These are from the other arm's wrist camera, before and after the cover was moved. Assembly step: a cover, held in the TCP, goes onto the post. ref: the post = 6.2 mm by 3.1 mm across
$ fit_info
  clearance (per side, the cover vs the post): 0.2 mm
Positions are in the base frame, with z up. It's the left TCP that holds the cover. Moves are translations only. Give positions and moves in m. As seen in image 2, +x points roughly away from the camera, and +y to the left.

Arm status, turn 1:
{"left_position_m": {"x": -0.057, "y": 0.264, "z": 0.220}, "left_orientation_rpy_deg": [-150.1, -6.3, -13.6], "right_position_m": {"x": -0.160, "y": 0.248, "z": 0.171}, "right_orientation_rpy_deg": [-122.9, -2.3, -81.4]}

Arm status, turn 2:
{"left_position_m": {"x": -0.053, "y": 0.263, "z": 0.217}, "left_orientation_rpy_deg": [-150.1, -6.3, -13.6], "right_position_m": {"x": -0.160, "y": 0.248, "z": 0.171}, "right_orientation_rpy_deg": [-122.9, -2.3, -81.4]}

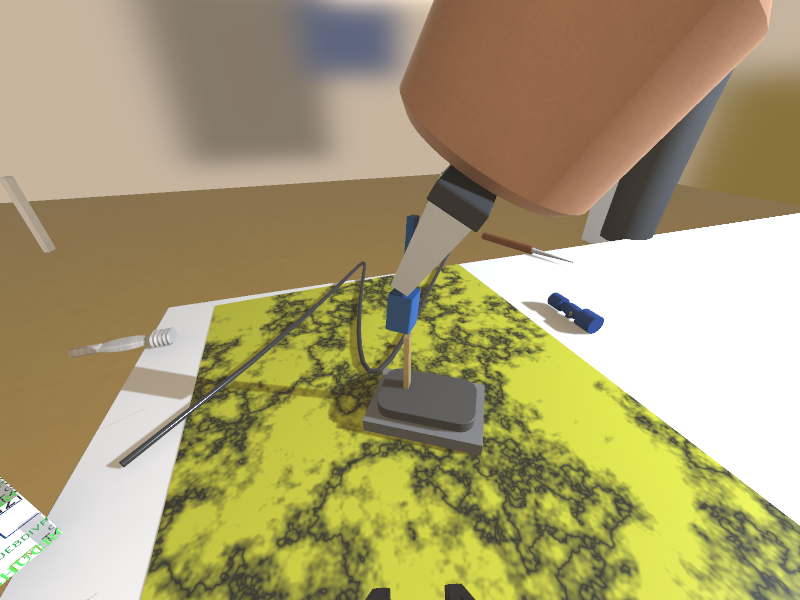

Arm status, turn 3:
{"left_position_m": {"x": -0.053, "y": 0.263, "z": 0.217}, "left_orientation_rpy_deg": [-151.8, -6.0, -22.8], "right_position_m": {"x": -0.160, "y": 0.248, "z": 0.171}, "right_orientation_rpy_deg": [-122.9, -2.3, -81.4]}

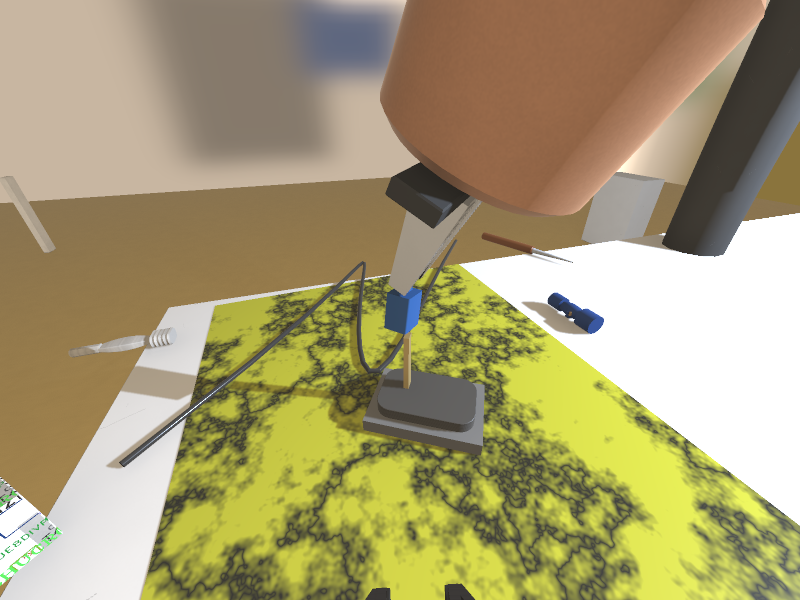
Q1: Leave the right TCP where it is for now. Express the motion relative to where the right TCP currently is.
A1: {"x": 0.000, "y": 0.000, "z": 0.000}

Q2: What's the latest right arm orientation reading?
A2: [-122.9, -2.3, -81.4]

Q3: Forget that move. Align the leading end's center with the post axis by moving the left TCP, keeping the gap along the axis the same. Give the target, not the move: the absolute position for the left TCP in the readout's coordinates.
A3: {"x": -0.048, "y": 0.260, "z": 0.217}
